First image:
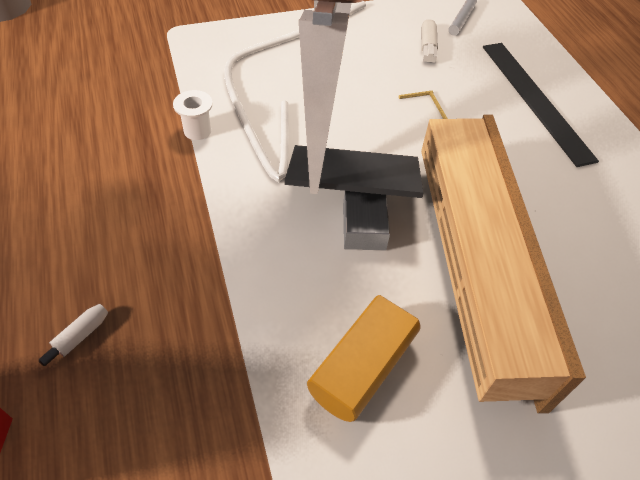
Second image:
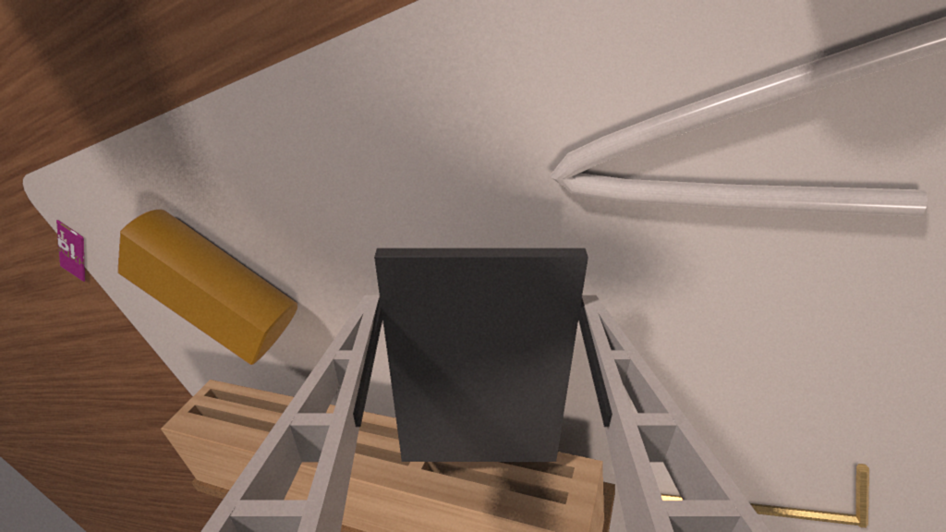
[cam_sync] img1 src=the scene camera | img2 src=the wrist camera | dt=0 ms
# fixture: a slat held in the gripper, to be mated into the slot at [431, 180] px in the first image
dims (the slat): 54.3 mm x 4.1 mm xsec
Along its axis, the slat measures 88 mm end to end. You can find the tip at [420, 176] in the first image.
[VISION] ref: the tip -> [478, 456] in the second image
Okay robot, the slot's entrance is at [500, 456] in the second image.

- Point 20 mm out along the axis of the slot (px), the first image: [402, 181]
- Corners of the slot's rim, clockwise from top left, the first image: [425, 149], [439, 209], [438, 213], [424, 154]
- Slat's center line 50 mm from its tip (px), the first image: [345, 169]
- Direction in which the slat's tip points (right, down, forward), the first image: [0.99, 0.10, -0.04]
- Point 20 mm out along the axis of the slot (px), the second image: [493, 421]
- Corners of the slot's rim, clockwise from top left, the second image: [436, 437], [574, 467], [572, 478], [432, 447]
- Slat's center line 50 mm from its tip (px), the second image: [480, 356]
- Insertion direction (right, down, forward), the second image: [0.15, 0.83, 0.54]
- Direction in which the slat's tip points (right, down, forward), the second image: [0.00, 0.81, 0.59]
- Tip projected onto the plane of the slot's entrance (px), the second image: [482, 474]
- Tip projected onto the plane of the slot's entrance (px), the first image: [435, 176]
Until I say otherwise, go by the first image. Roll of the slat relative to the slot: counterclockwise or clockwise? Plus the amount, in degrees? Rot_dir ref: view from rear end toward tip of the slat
Counterclockwise, 20°
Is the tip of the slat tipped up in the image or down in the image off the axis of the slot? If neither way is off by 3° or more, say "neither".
Down
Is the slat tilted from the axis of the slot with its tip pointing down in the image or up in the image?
Down
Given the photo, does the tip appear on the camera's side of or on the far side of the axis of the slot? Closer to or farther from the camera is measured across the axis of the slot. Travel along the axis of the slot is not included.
Camera's side
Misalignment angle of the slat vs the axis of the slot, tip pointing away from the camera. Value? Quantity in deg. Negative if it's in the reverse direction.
-6
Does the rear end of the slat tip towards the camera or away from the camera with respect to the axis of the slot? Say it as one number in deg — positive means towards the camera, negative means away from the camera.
-6
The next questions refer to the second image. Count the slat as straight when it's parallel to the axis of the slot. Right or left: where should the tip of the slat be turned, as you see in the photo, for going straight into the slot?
right
